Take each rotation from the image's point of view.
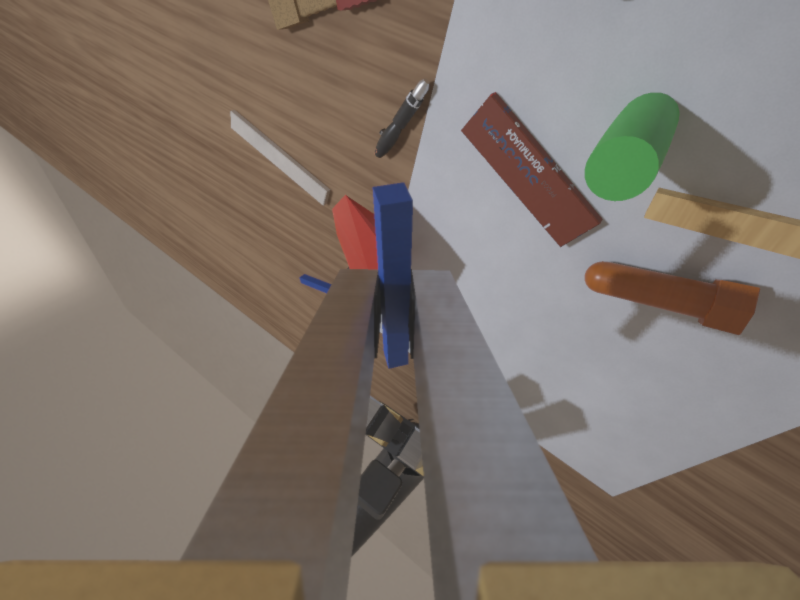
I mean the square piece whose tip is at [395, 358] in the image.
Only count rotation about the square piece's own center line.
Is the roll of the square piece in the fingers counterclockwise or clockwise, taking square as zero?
Counterclockwise
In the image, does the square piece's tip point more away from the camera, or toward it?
Away
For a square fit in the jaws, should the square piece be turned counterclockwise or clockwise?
Clockwise
